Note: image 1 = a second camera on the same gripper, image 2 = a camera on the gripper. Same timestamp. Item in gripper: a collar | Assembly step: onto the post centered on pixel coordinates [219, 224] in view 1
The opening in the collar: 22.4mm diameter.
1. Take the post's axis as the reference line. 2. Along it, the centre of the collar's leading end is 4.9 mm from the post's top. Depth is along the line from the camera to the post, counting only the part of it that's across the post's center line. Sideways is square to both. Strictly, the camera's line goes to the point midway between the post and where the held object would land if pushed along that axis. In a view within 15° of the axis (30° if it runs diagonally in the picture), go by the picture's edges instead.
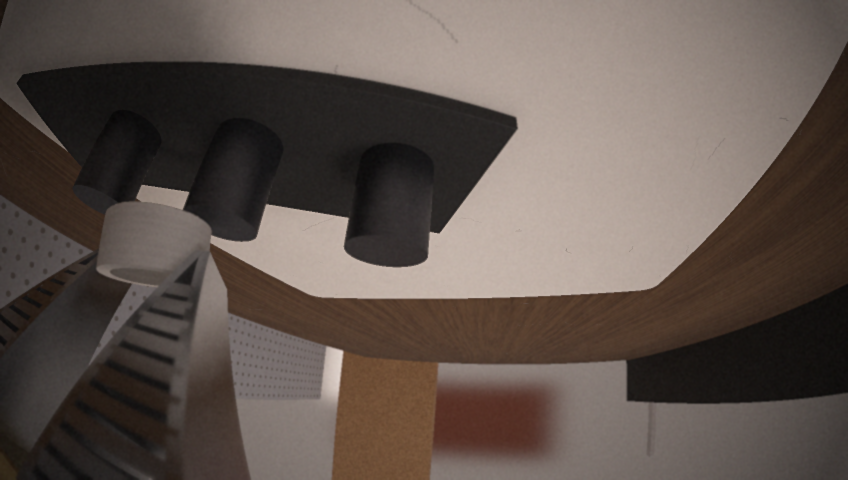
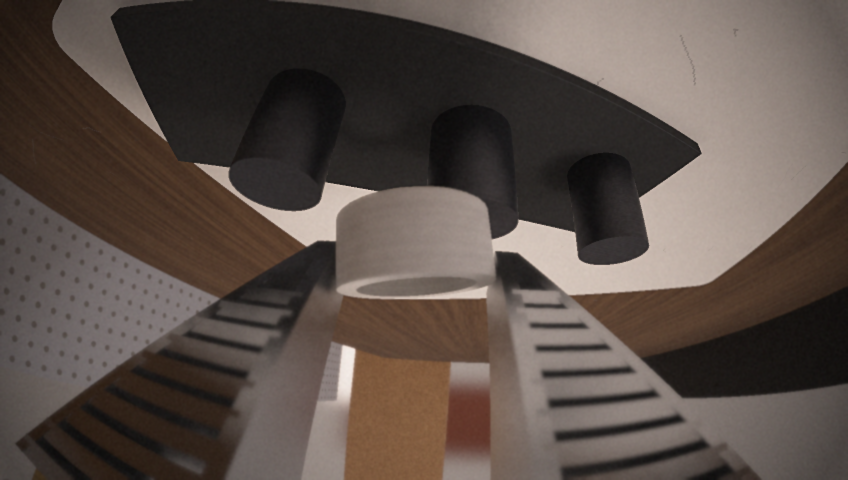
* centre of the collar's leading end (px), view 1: (158, 224)
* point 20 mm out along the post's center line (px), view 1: (199, 299)
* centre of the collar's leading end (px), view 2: (412, 218)
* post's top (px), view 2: (471, 222)
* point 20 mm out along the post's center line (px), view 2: (469, 309)
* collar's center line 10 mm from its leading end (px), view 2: (415, 268)
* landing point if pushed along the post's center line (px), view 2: (414, 197)
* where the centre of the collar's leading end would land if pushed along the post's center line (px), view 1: (164, 206)
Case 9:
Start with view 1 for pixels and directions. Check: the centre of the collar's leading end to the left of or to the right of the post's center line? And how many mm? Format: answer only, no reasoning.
left, 15.8 mm
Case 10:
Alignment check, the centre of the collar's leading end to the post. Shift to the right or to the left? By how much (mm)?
right, 15.8 mm
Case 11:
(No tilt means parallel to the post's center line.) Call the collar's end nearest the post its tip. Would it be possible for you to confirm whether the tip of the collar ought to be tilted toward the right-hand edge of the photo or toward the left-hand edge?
It ought to be tilted toward the right-hand edge.
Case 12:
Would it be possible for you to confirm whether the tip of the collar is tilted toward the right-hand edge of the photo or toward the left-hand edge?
It is tilted toward the left-hand edge.
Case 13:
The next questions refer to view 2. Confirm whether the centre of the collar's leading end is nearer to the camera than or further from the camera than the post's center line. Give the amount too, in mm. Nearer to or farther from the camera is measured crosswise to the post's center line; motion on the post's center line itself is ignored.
nearer, 9.9 mm
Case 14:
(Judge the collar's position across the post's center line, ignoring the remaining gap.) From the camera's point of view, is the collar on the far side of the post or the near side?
The near side
